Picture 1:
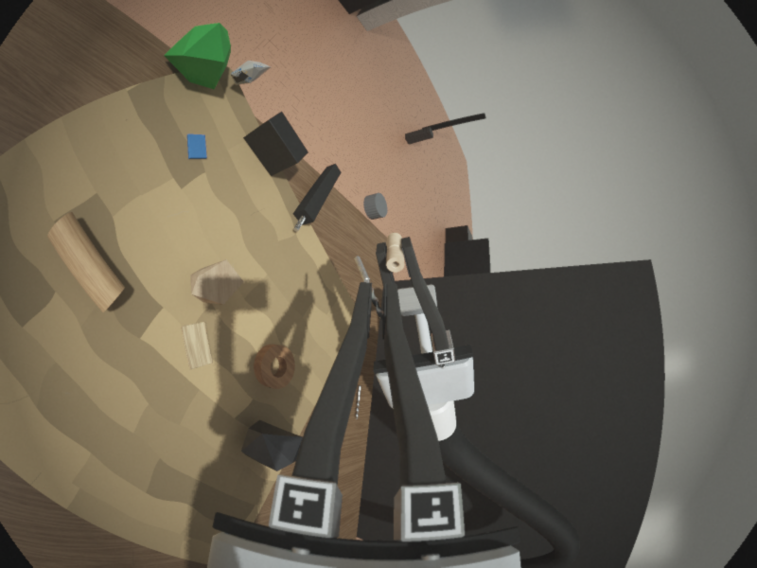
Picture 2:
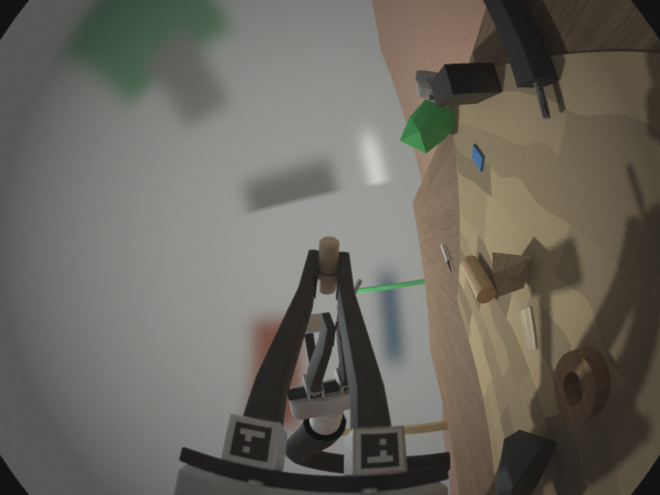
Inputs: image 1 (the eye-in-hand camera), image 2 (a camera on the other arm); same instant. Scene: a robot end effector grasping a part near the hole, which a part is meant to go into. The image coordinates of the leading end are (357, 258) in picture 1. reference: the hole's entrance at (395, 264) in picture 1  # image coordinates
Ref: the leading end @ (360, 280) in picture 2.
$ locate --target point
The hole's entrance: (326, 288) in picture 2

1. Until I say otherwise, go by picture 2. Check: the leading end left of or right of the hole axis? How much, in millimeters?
right, 20.8 mm
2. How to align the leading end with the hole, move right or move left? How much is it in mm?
left, 20.8 mm
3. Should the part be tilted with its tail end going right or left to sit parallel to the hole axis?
right
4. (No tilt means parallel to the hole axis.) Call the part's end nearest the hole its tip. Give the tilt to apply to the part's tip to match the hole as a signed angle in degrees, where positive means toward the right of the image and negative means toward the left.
-17°
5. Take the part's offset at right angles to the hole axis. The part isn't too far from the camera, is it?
Yes, it is.
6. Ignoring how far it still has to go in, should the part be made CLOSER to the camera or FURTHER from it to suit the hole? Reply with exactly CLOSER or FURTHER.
CLOSER
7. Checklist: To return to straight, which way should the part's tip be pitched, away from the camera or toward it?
The tip should be pitched 8° toward the camera.
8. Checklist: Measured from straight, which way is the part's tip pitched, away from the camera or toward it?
The tip is pitched 8° away from the camera.
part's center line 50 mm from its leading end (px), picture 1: (381, 314)
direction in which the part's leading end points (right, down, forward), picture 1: [-0.29, -0.61, 0.74]
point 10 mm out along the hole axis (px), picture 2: (326, 300)
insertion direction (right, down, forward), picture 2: [0.05, -0.86, -0.51]
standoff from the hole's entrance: 0.6 mm
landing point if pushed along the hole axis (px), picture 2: (360, 279)
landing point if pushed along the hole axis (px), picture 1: (357, 257)
